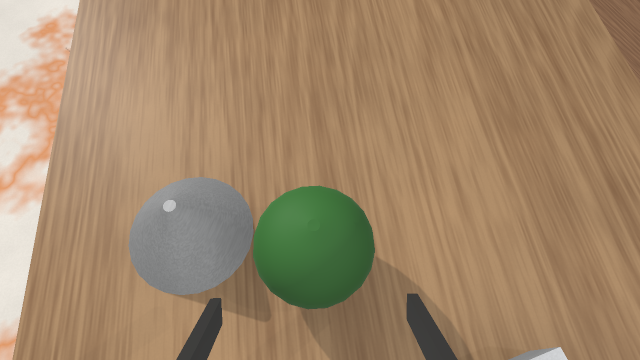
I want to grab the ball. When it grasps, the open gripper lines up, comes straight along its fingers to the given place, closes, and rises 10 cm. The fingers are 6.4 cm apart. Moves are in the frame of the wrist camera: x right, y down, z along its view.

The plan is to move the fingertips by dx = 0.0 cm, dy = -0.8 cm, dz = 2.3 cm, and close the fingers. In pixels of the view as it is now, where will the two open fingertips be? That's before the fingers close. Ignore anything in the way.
[236, 270] and [394, 267]

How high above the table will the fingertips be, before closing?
2.2 cm

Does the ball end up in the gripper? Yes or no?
Yes
